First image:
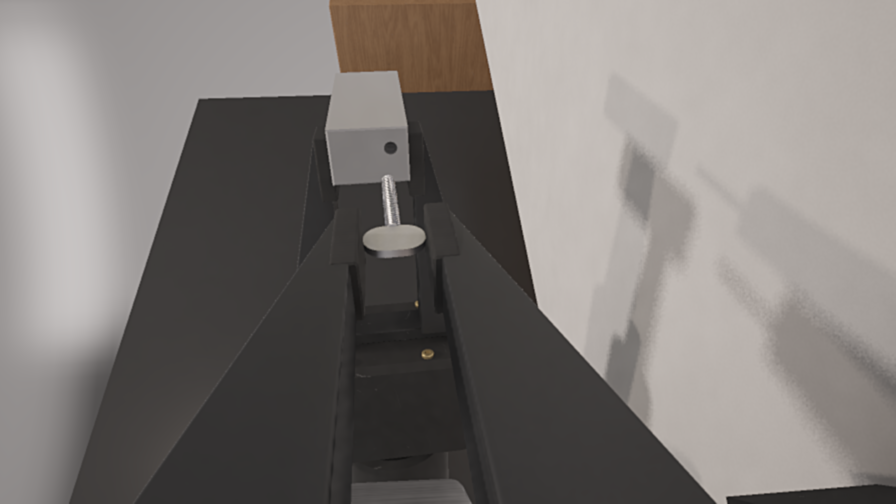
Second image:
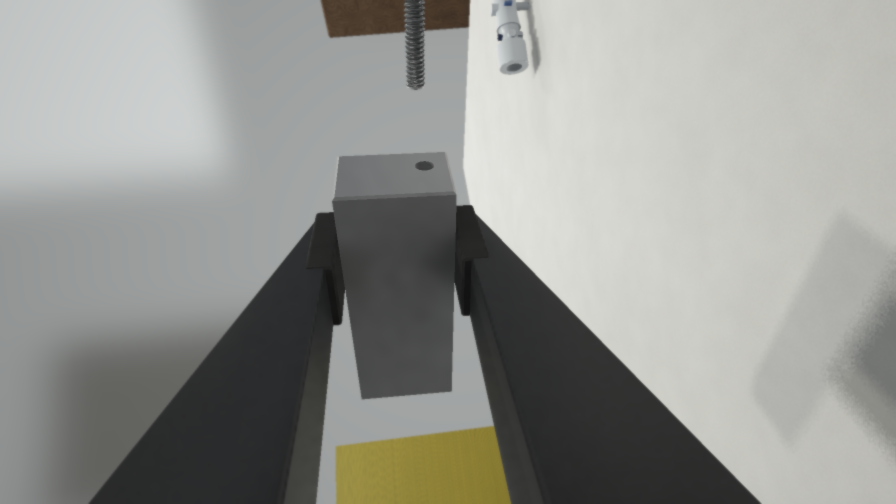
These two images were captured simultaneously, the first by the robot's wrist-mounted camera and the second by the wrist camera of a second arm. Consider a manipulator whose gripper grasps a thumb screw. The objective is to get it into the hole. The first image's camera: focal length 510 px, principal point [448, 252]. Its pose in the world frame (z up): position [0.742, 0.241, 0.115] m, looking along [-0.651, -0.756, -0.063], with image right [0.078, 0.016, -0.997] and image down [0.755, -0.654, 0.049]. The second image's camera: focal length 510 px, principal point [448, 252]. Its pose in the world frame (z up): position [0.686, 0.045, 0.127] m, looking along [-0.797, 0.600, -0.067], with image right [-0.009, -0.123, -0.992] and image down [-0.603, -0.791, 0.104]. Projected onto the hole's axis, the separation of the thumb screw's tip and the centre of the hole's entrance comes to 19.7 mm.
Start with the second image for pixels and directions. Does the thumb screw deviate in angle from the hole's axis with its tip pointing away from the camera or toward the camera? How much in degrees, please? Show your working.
Tip at [415, 86]
10 mm back along its center line: [414, 36]
If it were straight, that would be at [414, 35]
The difference has a component of 0.3 px toward the camera
At about 1.41 px/mm, that's 0.3 / 1.41 = 0.2 mm
Its back end leans asin(0.2 / 10) = 1° that way, so its tip points away from the camera
Final answer: Away, 1°
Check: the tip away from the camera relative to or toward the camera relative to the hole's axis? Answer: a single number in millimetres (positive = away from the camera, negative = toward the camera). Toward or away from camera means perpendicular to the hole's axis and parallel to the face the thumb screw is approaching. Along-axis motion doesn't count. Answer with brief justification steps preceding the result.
The second image: tip at [415, 86], hole at [424, 165]
The first image: tip at [388, 180], hole at [390, 148]
Let g be the gap along the axis, d the offset away from the second image's camera, and s the offset to the right in the second image
s ≈ -1.5 mm
In the second image it looks 16.2 mm out along the axis: 0.88 g + 0.47 d = 16.2
In the first image it looks 9.6 mm out along the axis: 0.38 g - 0.92 d + 0.08 s = 9.6
Solving: g = 19.7 mm, d = -2.4 mm
Final answer: -2.4
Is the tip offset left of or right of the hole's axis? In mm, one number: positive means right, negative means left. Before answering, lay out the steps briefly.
Tip at [415, 86], hole at [424, 165]
Gap along the axis ≈ 19.7 mm
Pushed straight in, it lands at [417, 170]
Its miss has a component of 6.6 px left
Scale that way ≈ 4.3 px/mm
Offset = 6.6 / 4.3 = 1.5 mm
Final answer: -1.5
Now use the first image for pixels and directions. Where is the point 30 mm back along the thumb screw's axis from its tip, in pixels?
[393, 233]
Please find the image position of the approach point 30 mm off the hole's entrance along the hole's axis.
[394, 188]
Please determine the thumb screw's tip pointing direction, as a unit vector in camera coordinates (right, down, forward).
[-0.14, -0.57, 0.81]
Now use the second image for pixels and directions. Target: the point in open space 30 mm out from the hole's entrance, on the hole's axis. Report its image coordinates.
[421, 30]
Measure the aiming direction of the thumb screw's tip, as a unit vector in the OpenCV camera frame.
[-0.02, 0.78, 0.62]
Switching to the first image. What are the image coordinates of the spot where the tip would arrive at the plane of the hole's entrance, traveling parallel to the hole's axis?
[386, 154]
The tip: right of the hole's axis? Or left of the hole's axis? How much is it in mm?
Left, 1.7 mm
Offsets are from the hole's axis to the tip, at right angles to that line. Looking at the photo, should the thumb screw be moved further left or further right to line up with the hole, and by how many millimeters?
Further right, 1.7 mm
